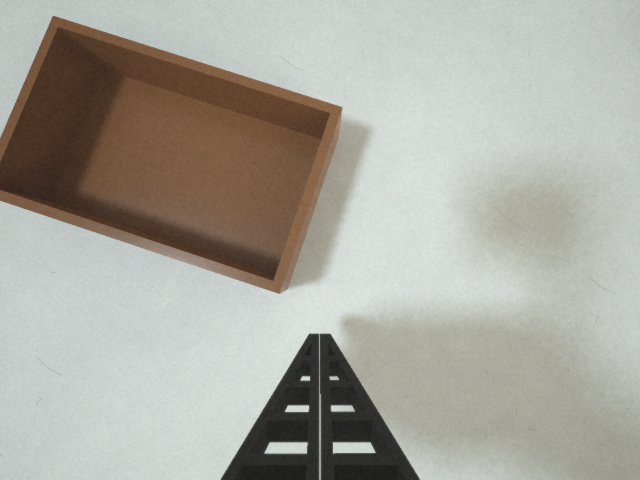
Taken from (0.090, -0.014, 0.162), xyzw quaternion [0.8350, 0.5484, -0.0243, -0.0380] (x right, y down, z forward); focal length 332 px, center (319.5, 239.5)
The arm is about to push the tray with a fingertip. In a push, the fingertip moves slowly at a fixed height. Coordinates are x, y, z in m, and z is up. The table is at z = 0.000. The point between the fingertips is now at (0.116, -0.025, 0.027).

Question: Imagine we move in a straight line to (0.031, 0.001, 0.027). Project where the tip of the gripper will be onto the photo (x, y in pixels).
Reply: (297, 125)

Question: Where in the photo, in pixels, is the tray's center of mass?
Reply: (183, 166)

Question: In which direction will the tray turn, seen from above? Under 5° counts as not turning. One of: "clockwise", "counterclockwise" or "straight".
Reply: counterclockwise

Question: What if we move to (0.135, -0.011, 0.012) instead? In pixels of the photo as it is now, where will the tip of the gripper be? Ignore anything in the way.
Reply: (368, 362)

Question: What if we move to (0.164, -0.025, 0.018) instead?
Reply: (366, 445)
